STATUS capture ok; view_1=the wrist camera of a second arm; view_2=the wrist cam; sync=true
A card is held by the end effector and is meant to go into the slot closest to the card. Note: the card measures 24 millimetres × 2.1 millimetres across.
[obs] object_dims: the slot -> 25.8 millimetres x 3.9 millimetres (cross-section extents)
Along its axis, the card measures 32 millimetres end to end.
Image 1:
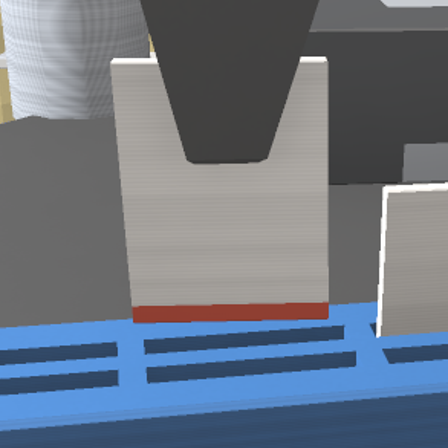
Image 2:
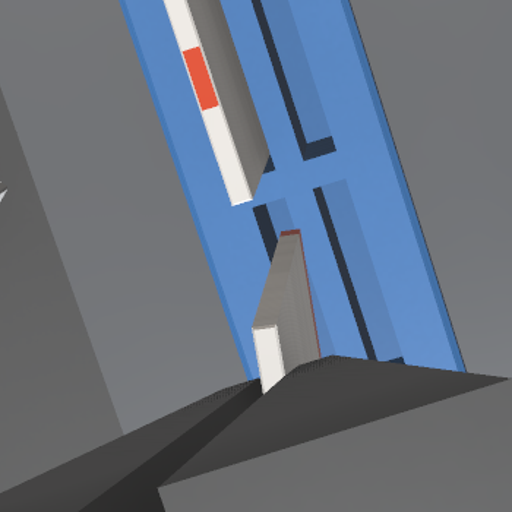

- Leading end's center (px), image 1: [231, 318]
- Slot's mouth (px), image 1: [247, 339]
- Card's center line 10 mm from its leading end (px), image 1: [228, 243]
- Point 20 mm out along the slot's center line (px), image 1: [245, 189]
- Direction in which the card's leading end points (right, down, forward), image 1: [0.00, 0.91, 0.42]
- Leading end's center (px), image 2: [308, 334]
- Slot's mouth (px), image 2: [303, 309]
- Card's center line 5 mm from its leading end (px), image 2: [305, 349]
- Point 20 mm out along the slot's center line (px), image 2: [296, 369]
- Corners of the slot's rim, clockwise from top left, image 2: [251, 207], [284, 197], [354, 409], [322, 418]
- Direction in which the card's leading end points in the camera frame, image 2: [0.05, -0.16, 0.99]
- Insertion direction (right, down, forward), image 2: [0.03, -0.13, 0.99]
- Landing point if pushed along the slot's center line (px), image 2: [309, 325]
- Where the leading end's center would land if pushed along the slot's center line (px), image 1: [232, 340]

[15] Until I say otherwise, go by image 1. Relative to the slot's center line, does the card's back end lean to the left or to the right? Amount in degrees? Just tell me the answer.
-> 1° left

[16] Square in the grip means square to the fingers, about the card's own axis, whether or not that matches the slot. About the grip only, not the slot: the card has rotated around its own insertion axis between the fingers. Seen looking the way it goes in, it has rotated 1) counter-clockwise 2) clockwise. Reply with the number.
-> 2

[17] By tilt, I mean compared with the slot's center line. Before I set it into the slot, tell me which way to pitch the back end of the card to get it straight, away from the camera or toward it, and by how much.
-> Toward the camera by 2°

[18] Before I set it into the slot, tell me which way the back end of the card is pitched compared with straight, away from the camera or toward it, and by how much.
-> Away from the camera by 2°

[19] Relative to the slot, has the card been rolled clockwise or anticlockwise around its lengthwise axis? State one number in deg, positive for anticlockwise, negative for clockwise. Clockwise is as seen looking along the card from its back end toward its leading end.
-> -9

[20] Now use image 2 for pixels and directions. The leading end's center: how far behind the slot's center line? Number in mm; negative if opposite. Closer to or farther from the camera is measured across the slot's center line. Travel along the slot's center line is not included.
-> 1.8

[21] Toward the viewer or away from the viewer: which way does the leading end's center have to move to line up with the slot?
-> Toward

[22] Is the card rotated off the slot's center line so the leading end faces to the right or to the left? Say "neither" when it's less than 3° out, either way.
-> neither

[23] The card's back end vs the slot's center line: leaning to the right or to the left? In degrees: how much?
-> 1° left
